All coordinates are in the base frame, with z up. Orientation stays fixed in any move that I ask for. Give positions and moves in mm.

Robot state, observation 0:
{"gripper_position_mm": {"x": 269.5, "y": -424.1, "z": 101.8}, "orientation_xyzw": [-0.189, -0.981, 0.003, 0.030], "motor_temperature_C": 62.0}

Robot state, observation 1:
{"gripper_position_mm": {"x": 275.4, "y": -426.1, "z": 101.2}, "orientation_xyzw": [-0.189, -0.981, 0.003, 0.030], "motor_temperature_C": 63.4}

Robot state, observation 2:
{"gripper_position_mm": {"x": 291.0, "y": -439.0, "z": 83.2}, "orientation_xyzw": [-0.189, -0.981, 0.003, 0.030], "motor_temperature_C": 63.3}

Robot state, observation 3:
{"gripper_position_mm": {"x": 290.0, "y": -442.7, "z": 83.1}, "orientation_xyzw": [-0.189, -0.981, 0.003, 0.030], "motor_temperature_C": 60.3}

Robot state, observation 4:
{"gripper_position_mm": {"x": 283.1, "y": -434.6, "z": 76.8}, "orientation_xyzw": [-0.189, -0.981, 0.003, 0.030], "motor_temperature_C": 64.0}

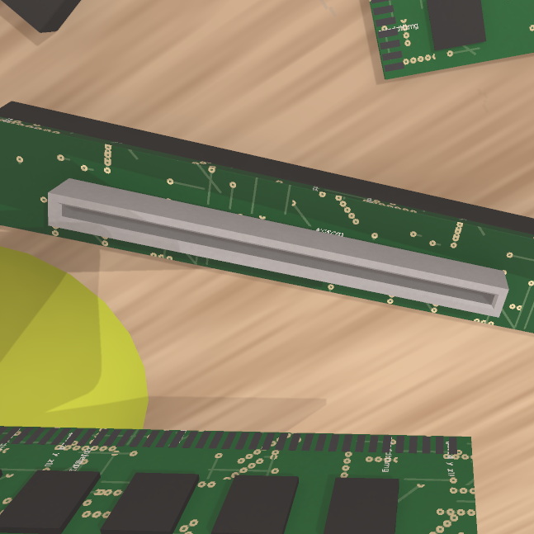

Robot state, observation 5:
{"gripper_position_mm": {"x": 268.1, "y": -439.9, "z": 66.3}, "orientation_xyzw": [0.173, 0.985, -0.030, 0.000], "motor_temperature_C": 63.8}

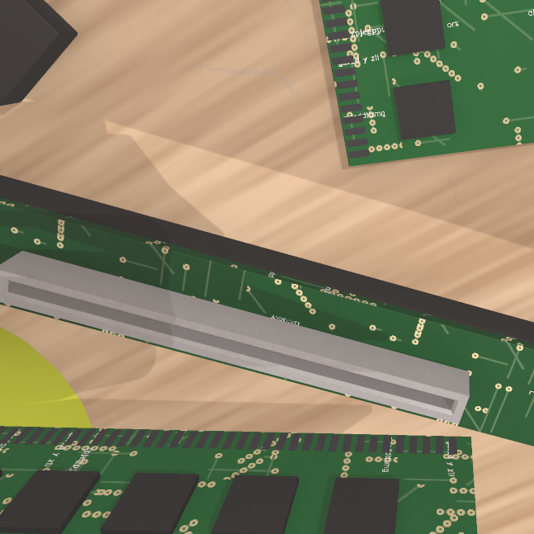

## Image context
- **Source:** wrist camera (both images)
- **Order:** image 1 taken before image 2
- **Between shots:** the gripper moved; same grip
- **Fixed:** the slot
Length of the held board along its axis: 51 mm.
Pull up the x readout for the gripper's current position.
268.1 mm
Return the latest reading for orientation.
[0.173, 0.985, -0.030, 0.000]
